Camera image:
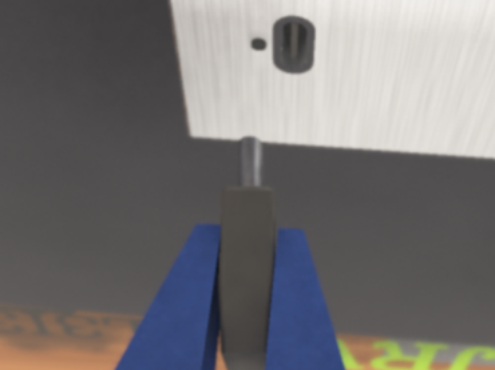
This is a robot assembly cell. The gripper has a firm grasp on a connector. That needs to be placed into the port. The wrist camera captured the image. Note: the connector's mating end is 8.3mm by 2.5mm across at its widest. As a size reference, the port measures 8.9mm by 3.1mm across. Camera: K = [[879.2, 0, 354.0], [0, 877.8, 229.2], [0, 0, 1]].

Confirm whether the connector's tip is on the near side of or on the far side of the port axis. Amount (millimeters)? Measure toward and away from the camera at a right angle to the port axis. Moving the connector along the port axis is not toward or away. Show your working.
Tip at (251, 150), port at (293, 46)
Gap along the axis ≈ 15.7 mm
Pushed straight in, it lands at (262, 46)
Its miss has a component of 3.8 px to the far side
Scale that way ≈ 5.21 px/mm
Offset = 3.8 / 5.21 = 0.7 mm
=> 0.7 mm to the far side

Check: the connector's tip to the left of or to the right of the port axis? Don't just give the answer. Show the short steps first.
Tip at (251, 150), port at (293, 46)
Gap along the axis ≈ 15.7 mm
Pushed straight in, it lands at (262, 46)
Its miss has a component of 31.5 px left
Scale that way ≈ 8.03 px/mm
Offset = 31.5 / 8.03 = 3.9 mm
=> Left

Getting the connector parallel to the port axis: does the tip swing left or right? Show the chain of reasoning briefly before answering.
Tip at (251, 150)
20 mm back along its center line: (247, 316)
If it were straight, that would be at (234, 307)
The difference has a component of 13.7 px right
At about 9.37 px/mm, that's 13.7 / 9.37 = 1.5 mm
Its tail end leans asin(1.5 / 20) = 4° that way, so its tip points left
=> Right

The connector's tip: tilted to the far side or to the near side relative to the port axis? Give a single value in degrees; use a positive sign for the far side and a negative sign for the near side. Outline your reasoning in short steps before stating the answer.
Tip at (251, 150)
20 mm back along its center line: (247, 316)
If it were straight, that would be at (234, 307)
The difference has a component of 9.6 px to the far side
At about 3.6 px/mm, that's 9.6 / 3.6 = 2.7 mm
Its tail end leans asin(2.7 / 20) = 8° that way, so its tip points to the near side
=> -8

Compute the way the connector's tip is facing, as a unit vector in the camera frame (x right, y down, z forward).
[-0.02, -0.94, 0.35]
